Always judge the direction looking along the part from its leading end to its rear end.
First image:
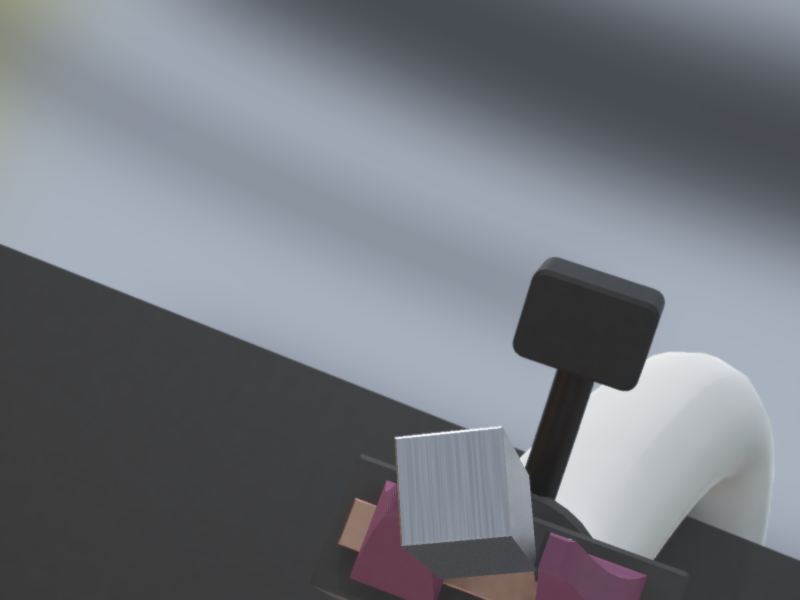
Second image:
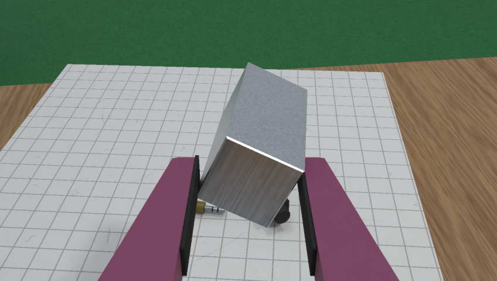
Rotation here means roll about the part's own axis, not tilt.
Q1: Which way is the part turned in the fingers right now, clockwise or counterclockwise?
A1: Counterclockwise
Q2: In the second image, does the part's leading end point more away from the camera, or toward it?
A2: Away
